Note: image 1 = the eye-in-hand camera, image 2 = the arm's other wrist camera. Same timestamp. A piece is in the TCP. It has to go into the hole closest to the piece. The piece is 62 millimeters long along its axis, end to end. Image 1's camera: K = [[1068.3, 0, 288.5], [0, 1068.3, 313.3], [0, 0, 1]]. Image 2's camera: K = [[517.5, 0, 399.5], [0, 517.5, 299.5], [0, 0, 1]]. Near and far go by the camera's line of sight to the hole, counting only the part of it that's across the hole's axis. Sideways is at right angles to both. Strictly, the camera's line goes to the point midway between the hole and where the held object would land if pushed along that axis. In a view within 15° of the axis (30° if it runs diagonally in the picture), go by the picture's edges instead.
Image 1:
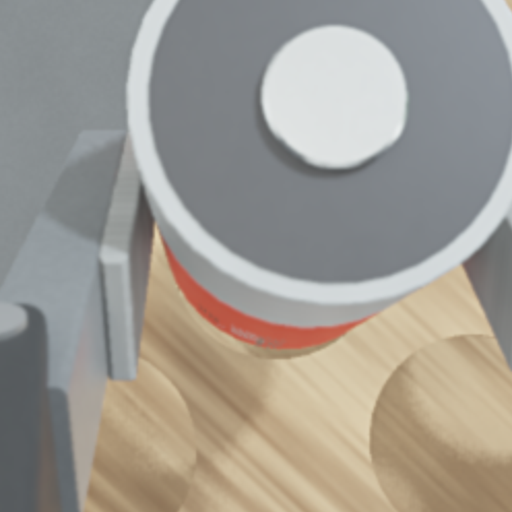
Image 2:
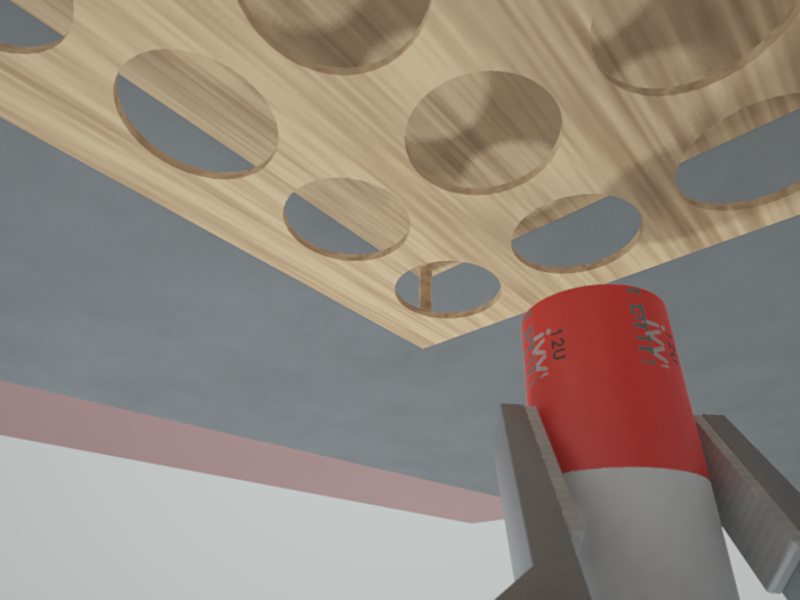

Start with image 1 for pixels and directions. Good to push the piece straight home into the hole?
Yes. It's lined up and straight, so guide it straight in.
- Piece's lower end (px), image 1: (284, 229)
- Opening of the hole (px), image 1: (277, 254)
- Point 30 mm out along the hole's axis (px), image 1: (288, 221)
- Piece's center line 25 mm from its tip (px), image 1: (299, 191)
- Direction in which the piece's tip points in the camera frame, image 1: [-0.07, 0.09, 0.99]
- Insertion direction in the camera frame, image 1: [-0.06, 0.09, 0.99]
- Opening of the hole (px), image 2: (575, 237)
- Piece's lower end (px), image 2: (590, 320)
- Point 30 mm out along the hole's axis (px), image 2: (592, 337)
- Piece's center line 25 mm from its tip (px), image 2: (607, 421)
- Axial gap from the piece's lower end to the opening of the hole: 25.4 mm
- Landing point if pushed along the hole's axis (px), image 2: (576, 237)
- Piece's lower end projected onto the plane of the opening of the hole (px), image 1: (275, 255)
